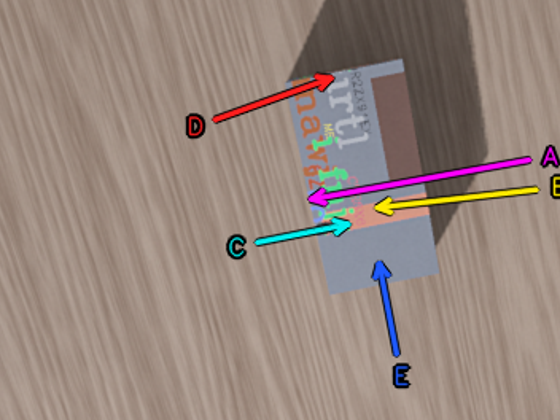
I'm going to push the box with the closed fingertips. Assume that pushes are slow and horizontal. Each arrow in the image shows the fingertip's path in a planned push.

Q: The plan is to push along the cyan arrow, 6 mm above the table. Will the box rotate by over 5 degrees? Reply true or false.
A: true
